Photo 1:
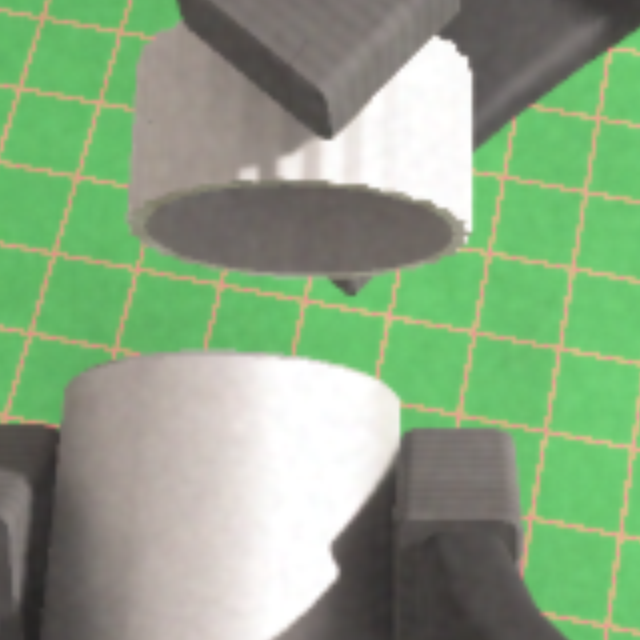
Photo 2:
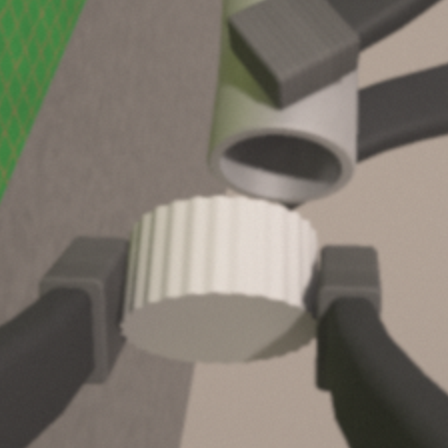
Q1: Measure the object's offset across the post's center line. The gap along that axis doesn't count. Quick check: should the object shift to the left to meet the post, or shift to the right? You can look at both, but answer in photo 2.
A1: It should shift to the right.

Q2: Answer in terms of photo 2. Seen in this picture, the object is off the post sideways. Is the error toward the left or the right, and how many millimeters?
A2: Toward the left, 10 mm

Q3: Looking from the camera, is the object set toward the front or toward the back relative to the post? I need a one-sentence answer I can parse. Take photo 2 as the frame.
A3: It is set toward the front.

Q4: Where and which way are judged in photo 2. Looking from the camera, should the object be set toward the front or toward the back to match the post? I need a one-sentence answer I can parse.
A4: It should be set toward the back.

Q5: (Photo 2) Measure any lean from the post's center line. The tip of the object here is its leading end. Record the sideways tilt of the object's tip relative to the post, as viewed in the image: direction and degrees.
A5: Left, 4°

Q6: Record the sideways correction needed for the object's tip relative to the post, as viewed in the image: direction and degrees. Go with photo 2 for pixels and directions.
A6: Right, 4°
